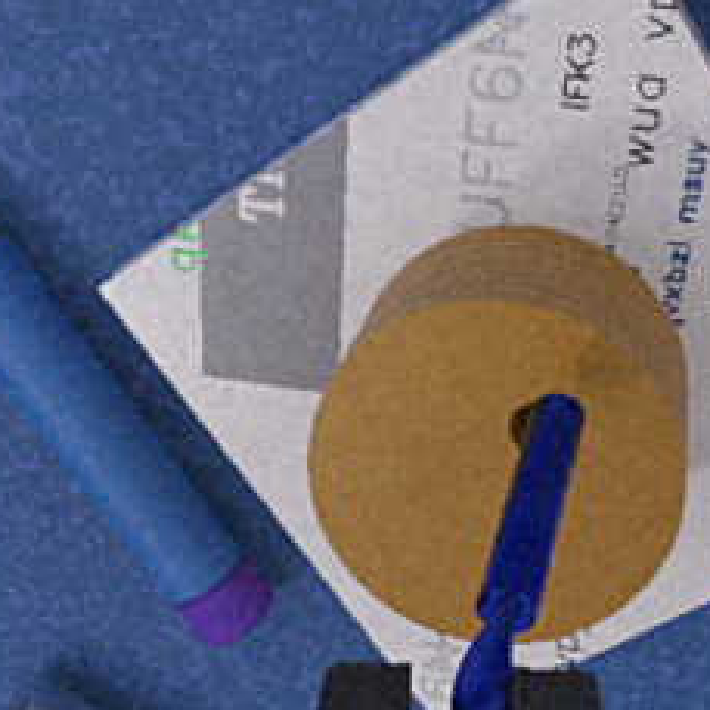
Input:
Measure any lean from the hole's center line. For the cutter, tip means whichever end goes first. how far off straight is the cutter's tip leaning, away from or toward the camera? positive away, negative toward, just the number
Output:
-13°
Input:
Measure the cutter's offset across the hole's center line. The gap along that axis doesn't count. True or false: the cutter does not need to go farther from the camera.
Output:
False
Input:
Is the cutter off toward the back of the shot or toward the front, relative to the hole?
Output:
Toward the front
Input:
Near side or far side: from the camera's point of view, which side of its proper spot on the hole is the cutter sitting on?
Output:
Near side
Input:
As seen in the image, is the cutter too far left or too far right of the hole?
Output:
Too far right
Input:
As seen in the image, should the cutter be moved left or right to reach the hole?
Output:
Left
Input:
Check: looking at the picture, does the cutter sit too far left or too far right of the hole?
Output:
Too far right
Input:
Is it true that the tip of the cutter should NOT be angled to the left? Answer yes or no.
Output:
no
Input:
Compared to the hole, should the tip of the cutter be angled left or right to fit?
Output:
Left.
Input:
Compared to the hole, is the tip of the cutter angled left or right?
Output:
Right.
